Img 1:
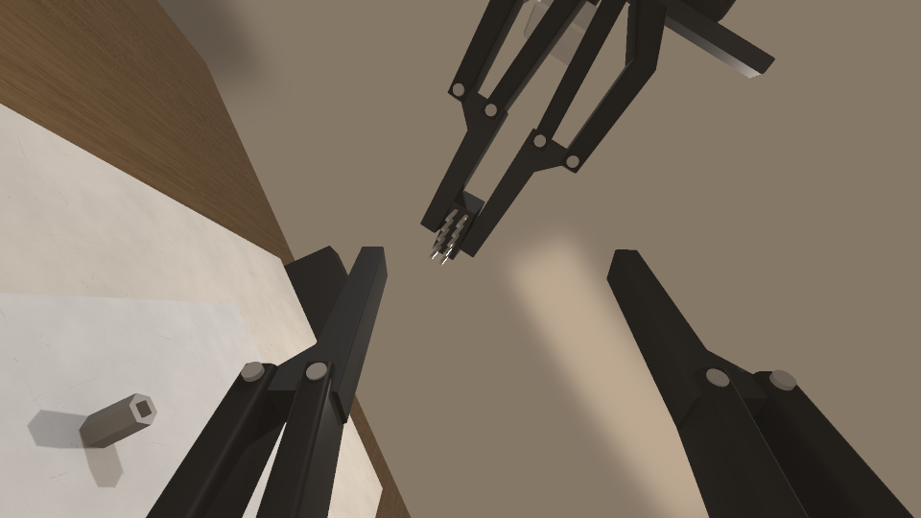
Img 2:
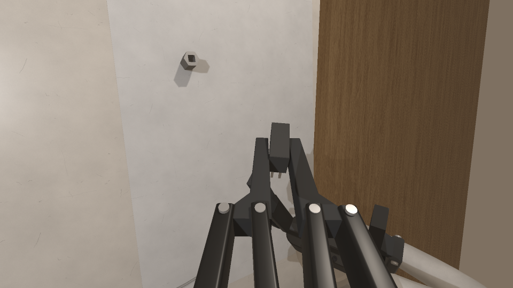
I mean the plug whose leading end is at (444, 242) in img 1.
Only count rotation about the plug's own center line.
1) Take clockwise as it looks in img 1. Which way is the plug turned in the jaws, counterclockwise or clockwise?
Counterclockwise

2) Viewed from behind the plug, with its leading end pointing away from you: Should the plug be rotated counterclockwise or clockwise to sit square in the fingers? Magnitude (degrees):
Counterclockwise, 5°

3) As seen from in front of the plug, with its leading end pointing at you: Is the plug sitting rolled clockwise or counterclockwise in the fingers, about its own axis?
Counterclockwise

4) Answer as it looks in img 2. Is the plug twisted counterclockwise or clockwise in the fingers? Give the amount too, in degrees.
Clockwise, 5°
